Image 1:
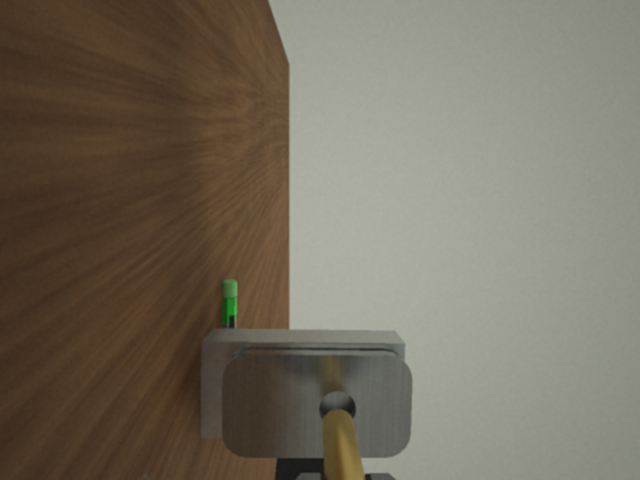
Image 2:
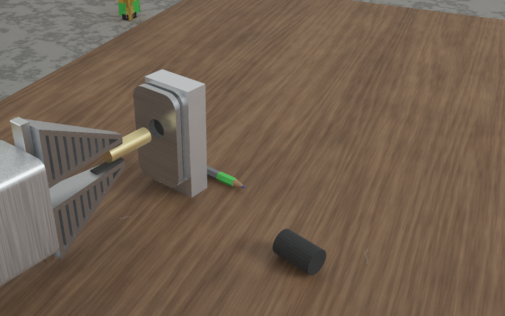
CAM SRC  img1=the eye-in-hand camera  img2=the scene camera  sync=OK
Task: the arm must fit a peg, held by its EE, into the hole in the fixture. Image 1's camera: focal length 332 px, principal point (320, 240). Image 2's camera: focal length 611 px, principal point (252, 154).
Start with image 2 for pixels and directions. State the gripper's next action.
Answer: It's lined up and straight, so slide it straight in.
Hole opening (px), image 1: (337, 409)
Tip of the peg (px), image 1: (337, 424)
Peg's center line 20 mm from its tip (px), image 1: (343, 466)
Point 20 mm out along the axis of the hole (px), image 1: (342, 444)
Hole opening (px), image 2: (156, 128)
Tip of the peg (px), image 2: (145, 135)
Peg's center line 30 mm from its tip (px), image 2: (111, 152)
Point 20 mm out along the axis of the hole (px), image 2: (134, 139)
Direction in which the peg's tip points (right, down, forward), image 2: [0.60, -0.39, 0.70]
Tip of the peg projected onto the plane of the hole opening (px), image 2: (156, 129)
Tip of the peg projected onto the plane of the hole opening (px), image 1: (335, 408)
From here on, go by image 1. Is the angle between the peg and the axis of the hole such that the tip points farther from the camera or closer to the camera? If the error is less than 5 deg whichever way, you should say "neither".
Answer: neither
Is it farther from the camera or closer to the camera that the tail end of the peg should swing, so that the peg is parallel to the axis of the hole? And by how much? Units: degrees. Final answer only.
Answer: Closer, 1 deg
